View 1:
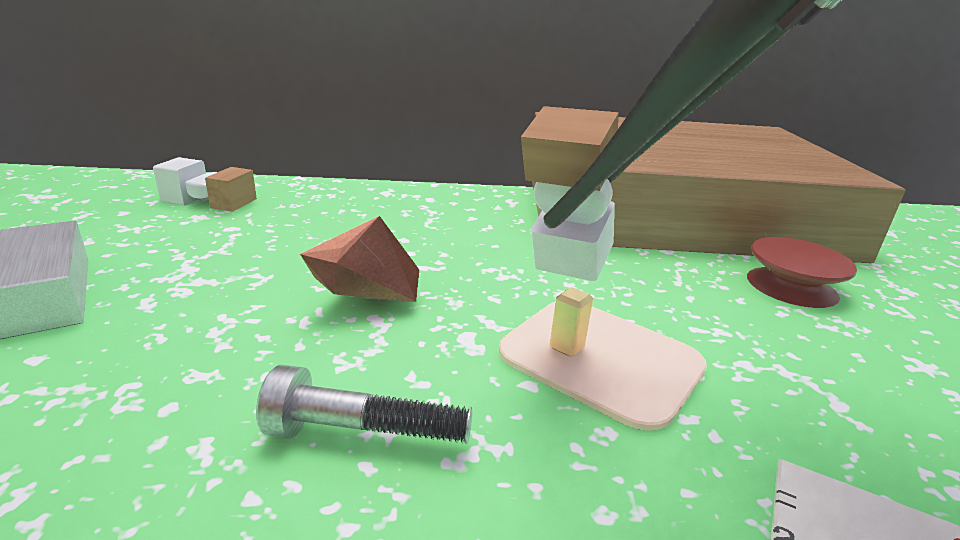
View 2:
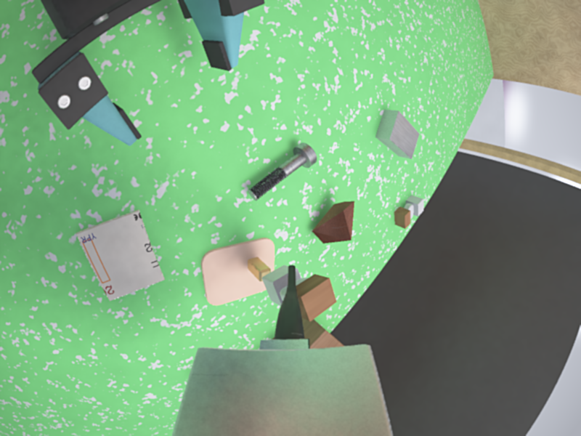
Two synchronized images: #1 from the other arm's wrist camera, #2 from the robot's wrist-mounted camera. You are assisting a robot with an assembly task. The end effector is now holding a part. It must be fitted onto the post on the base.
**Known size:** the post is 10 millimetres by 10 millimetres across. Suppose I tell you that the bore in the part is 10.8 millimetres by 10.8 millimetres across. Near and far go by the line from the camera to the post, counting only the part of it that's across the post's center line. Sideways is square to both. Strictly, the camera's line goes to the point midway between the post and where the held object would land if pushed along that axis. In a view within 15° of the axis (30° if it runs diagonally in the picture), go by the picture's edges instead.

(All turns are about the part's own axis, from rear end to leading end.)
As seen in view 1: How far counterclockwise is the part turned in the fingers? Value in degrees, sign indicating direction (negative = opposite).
5
